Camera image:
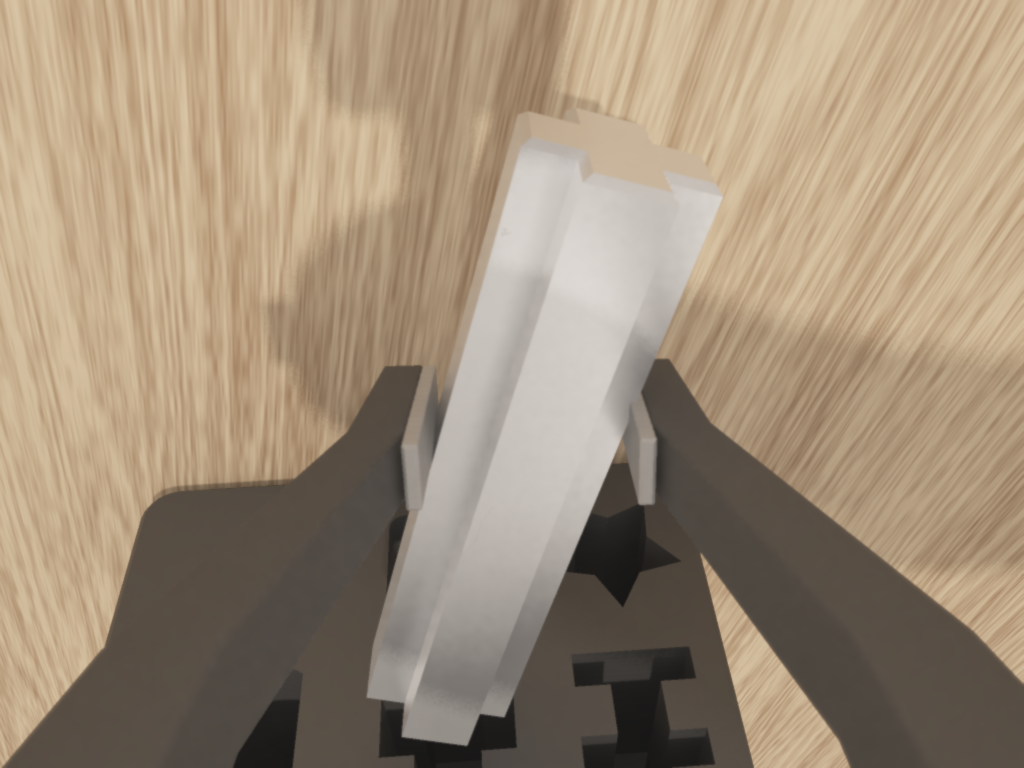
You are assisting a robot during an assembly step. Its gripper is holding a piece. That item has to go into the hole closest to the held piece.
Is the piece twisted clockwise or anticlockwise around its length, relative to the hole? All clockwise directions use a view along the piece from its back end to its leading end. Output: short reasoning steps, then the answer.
Across its leading end, its midline runs from (374, 675) to (496, 692)
Matched to the hole, that would run from (374, 677) to (496, 690)
So it's rolled about 3° clockwise
Answer: Clockwise
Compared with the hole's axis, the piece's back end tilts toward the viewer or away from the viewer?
Away
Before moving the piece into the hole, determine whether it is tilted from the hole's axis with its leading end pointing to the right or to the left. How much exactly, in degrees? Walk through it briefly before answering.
Leading end at (436, 684)
50 mm back along its center line: (493, 516)
If it were straight, that would be at (412, 548)
The difference has a component of 86.7 px to the right
At about 5.52 px/mm, that's 86.7 / 5.52 = 15.7 mm
Its back end leans asin(15.7 / 50) = 18° that way, so its leading end points to the left
Answer: Left, 18°
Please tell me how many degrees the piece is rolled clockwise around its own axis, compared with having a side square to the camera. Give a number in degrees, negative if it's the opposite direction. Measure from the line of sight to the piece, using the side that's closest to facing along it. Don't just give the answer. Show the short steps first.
Across its leading end, its midline runs from (374, 675) to (496, 692)
Square to the camera, that would run from (377, 663) to (495, 704)
So it's rolled about 13° anticlockwise
Answer: -13
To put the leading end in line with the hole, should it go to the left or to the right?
Right
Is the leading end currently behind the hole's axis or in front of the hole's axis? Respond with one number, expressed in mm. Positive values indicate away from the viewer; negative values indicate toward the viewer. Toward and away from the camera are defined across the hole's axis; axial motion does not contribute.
-0.2
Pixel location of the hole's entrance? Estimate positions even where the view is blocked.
(447, 720)
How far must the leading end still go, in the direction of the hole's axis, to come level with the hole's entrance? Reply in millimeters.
18.3 mm
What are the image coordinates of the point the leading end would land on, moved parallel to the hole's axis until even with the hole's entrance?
(442, 722)
